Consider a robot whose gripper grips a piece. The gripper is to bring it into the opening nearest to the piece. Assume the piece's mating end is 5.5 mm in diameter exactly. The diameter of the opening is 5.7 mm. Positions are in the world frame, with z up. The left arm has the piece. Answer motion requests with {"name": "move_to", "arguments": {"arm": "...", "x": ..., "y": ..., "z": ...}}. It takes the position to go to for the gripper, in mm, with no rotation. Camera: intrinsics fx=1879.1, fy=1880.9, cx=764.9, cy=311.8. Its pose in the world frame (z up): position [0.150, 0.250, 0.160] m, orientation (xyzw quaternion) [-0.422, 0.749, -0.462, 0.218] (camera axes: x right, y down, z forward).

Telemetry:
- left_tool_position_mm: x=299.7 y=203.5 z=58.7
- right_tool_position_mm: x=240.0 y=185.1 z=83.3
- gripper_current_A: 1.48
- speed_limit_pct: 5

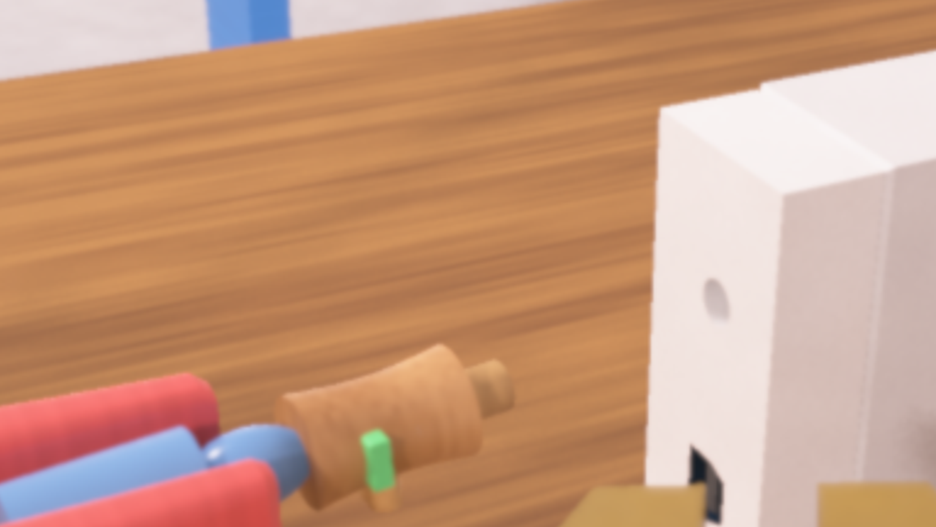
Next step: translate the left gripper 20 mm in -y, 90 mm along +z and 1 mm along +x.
{"name": "move_to", "arguments": {"arm": "left", "x": 300.7, "y": 183.5, "z": 148.7}}
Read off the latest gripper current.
1.48 A
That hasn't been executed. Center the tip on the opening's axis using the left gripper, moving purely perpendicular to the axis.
{"name": "move_to", "arguments": {"arm": "left", "x": 302.9, "y": 203.5, "z": 60.0}}
